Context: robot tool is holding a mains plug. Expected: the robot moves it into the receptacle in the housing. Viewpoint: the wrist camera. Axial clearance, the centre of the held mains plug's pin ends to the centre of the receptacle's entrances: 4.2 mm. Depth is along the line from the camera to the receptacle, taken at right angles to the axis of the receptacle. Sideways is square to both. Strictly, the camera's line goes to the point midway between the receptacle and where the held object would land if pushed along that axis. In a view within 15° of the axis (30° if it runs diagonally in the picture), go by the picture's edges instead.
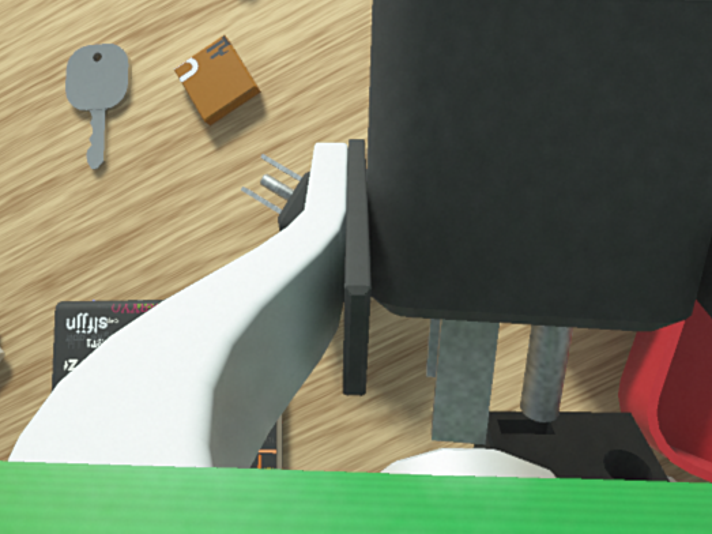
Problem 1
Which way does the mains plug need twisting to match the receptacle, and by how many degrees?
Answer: Counterclockwise, 6°

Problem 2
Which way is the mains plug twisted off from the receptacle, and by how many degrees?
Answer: Clockwise, 6°

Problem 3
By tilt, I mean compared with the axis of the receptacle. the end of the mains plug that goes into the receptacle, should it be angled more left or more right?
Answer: left

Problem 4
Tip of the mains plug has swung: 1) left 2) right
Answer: 2

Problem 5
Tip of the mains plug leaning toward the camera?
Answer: Yes
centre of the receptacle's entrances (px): (580, 468)
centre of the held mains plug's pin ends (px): (492, 409)
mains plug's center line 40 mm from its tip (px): (530, 101)
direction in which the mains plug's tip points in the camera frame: [-0.02, 0.94, 0.33]
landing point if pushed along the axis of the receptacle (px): (487, 431)
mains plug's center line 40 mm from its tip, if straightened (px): (549, 116)
